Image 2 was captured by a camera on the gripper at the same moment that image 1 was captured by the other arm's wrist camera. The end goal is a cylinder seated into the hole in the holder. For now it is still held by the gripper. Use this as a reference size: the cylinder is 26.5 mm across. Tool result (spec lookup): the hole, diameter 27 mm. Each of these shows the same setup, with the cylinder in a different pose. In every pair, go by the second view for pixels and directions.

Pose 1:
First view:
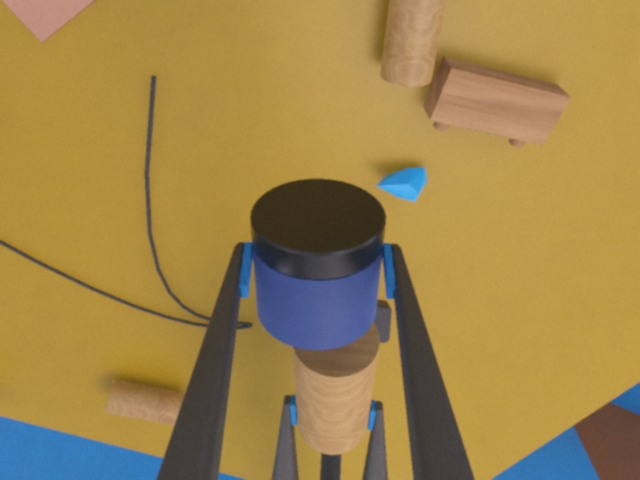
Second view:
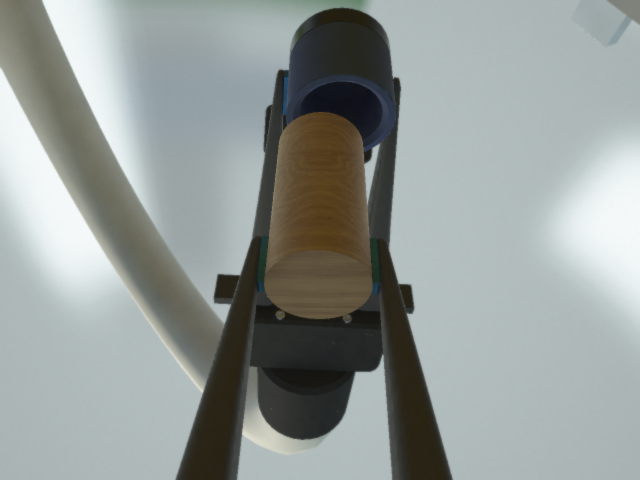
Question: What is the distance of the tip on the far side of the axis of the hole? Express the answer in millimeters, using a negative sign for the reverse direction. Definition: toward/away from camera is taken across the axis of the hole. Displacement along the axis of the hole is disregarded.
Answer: +2.8
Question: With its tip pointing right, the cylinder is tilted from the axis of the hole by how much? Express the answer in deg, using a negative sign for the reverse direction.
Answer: 0
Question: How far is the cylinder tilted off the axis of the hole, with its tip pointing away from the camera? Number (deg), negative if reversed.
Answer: +10
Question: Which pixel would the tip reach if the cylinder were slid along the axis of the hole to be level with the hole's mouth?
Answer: [321, 125]
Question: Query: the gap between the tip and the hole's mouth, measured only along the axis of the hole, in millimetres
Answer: 10.1

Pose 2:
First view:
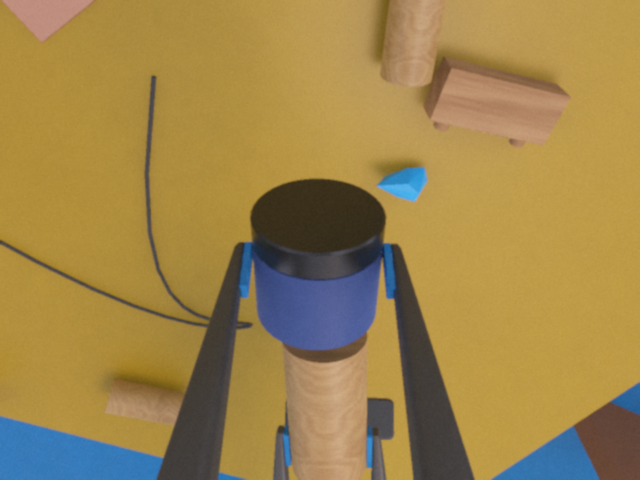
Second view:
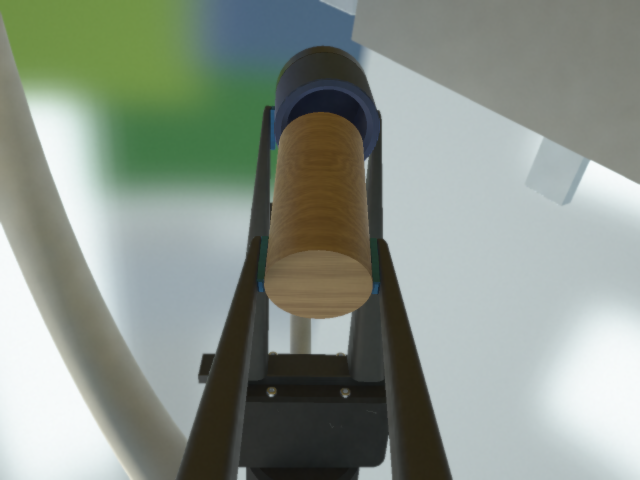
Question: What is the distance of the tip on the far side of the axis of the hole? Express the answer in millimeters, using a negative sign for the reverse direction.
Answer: +0.2
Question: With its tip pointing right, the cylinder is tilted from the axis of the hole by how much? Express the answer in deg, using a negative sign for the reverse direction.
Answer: +5
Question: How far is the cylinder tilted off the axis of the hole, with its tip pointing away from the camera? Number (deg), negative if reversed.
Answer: -9
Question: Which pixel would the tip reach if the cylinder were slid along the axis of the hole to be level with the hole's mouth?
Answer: [319, 132]
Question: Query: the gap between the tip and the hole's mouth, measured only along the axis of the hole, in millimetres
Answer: 11.6

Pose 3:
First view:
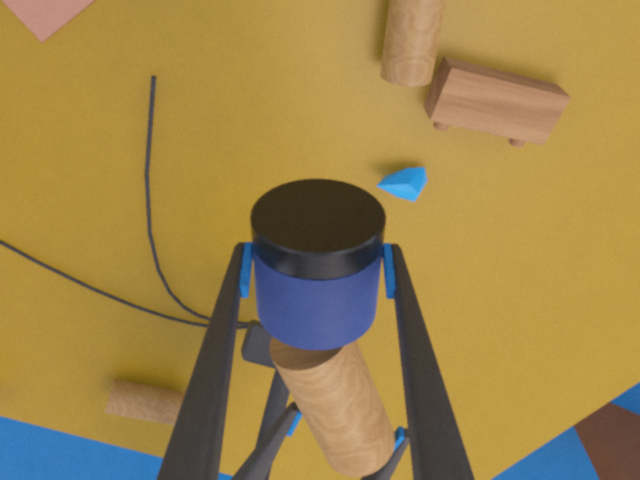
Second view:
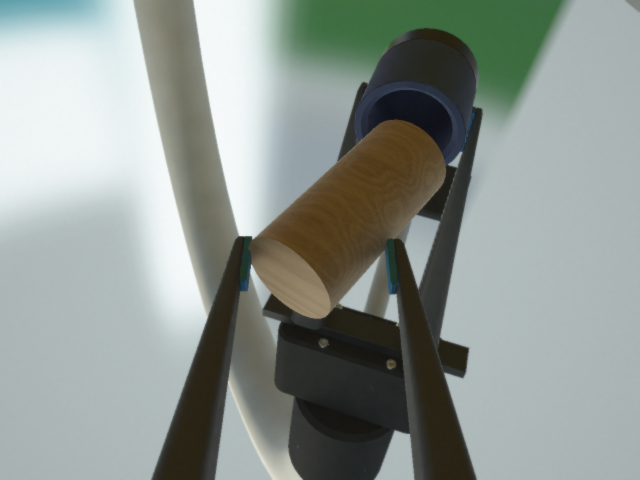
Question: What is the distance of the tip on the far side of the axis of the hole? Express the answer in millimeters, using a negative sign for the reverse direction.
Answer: +0.9
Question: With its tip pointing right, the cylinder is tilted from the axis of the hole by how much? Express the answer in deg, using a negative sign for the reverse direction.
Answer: +19
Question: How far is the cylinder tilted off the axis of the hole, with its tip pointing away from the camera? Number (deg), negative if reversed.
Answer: -5
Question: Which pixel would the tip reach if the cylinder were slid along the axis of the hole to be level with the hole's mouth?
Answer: [413, 135]
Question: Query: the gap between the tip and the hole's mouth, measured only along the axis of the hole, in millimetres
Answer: 12.2

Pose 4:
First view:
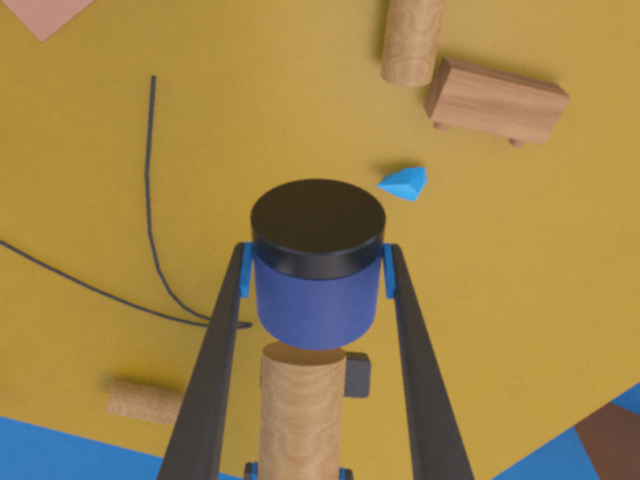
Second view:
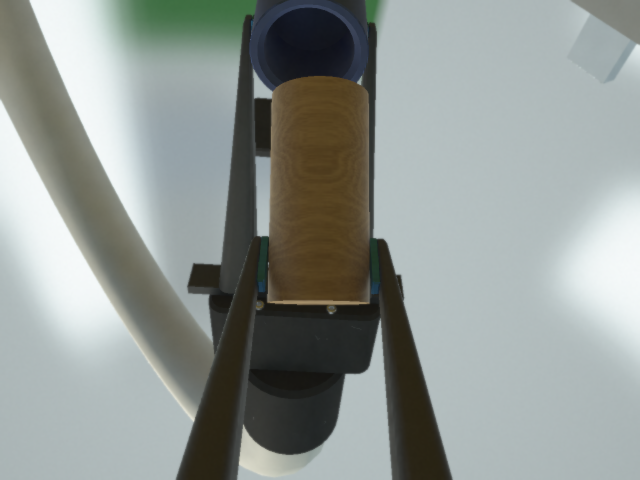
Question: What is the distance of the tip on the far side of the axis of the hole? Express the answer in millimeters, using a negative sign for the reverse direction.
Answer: +1.0
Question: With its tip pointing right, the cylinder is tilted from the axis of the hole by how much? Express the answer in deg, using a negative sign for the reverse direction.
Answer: -1
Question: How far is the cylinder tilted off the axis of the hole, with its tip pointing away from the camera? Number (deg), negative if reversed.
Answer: -30
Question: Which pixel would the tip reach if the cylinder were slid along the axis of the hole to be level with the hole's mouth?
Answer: [321, 58]
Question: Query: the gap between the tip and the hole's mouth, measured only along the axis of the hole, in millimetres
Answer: 19.2

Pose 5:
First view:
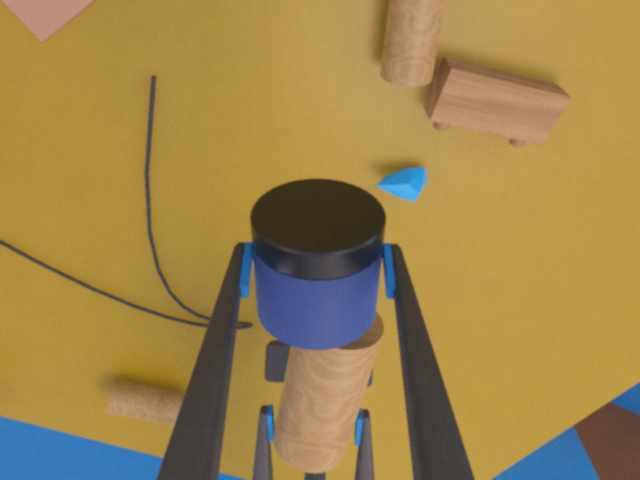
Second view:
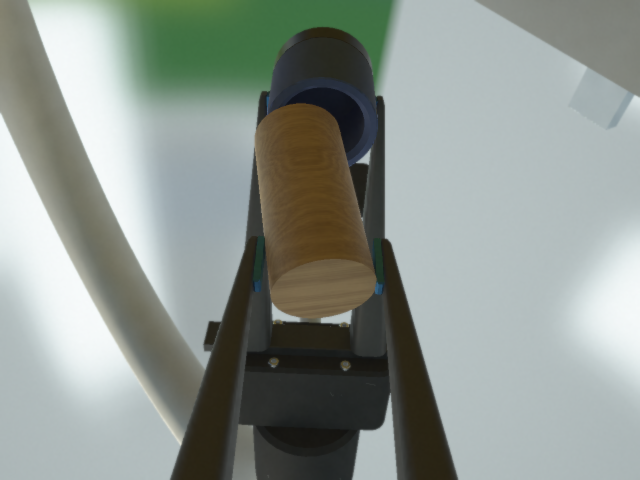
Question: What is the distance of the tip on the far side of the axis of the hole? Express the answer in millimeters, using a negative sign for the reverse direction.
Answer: +0.5
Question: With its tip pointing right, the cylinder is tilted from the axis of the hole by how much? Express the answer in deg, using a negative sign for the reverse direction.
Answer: -9
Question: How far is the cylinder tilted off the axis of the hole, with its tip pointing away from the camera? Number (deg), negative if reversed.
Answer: -6
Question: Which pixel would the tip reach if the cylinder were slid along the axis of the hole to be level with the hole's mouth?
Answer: [297, 129]
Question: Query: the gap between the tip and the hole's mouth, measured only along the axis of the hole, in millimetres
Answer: 4.9
